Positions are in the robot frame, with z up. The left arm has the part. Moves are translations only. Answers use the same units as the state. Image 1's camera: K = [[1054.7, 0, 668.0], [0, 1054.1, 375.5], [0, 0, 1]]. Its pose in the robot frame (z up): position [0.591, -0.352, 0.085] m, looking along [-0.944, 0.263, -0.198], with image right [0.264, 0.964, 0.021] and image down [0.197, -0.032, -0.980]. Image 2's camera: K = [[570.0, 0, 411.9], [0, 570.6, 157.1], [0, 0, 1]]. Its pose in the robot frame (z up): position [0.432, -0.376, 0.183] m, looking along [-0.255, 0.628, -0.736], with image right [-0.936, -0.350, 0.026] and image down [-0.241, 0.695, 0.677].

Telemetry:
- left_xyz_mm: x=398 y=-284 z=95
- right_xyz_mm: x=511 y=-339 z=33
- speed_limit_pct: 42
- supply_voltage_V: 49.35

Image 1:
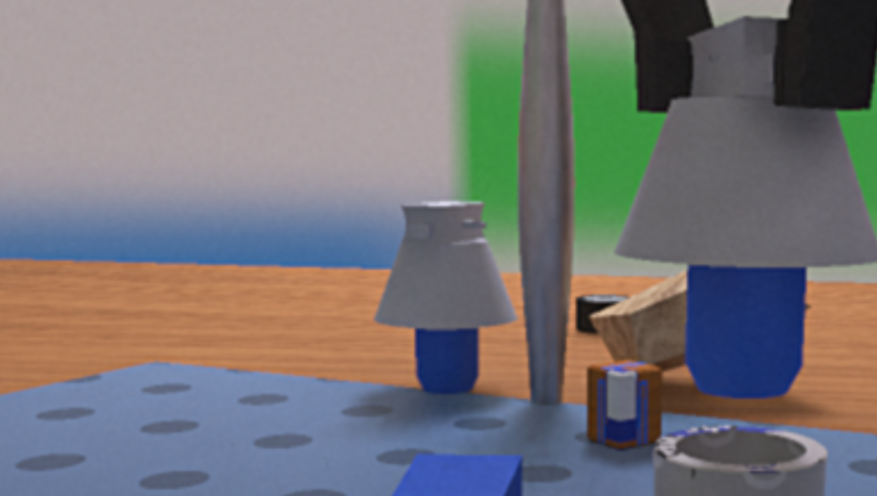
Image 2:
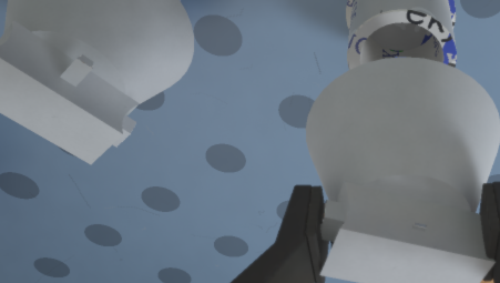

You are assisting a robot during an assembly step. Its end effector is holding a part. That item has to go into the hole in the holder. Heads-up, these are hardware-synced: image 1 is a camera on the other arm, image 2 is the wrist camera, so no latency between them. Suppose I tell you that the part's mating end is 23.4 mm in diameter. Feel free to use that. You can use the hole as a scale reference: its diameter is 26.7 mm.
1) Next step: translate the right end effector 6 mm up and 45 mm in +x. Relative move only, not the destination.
x=45 y=0 z=6
